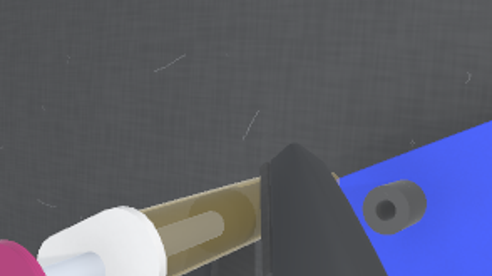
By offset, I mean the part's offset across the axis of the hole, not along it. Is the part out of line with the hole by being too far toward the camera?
No
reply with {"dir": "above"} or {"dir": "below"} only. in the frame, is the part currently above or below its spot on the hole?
{"dir": "above"}
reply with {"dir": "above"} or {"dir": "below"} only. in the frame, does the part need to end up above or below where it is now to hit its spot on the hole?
{"dir": "below"}
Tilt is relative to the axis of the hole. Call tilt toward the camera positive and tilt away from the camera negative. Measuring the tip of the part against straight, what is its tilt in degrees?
-3°
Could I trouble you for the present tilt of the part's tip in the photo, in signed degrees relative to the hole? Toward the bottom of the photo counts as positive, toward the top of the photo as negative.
-3°
